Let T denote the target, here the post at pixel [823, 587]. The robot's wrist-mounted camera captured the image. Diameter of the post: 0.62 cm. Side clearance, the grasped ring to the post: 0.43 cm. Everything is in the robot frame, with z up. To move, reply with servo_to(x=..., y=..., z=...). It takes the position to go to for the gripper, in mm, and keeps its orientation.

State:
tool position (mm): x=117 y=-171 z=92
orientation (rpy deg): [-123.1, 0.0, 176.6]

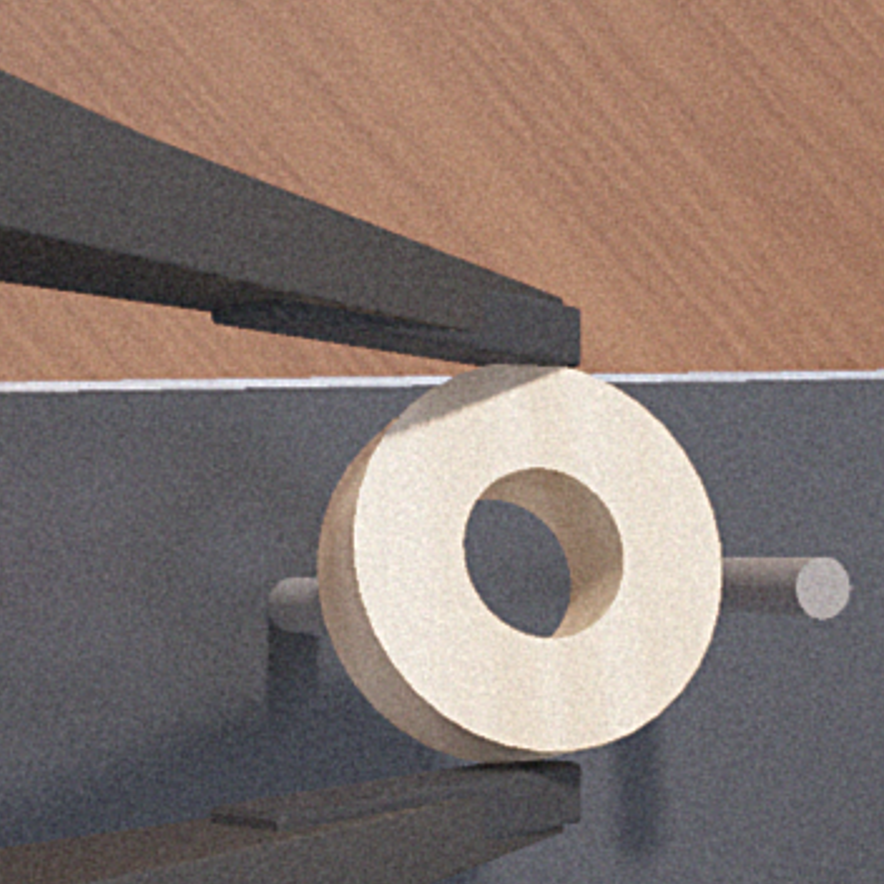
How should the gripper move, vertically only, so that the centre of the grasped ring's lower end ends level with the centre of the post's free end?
servo_to(x=117, y=-171, z=89)
